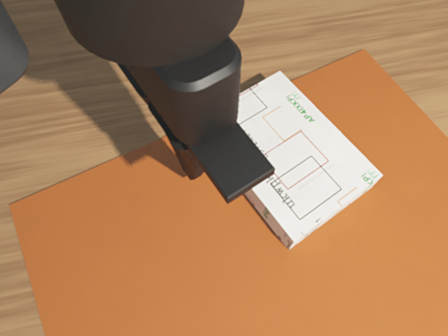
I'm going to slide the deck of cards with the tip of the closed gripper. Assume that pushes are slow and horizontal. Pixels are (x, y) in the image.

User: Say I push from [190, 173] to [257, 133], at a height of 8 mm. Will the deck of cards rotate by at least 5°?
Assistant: Yes.
